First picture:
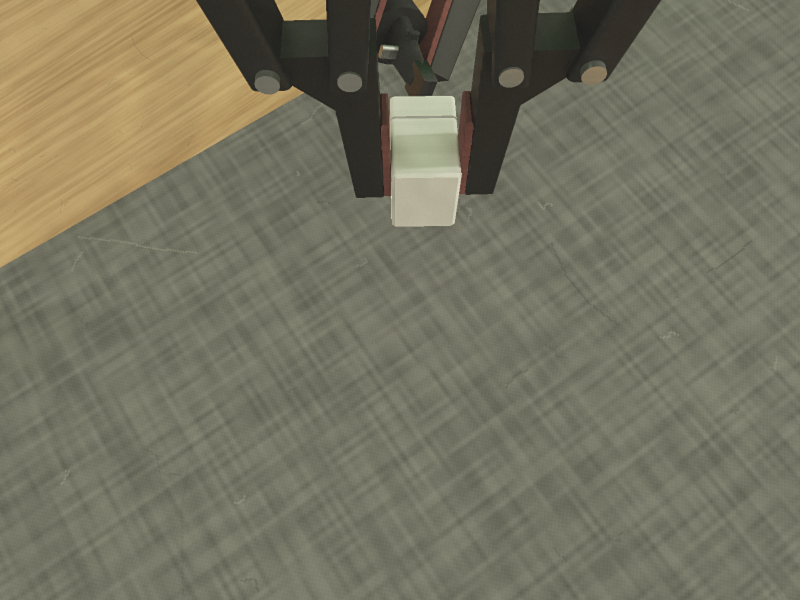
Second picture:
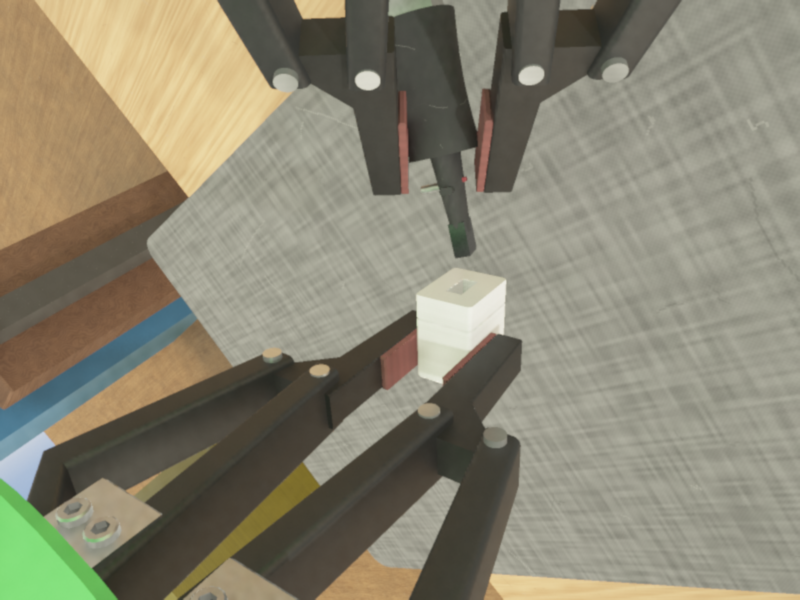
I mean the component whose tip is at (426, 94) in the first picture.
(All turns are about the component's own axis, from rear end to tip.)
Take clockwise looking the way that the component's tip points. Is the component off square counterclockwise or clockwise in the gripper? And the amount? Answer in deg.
clockwise, 16 deg
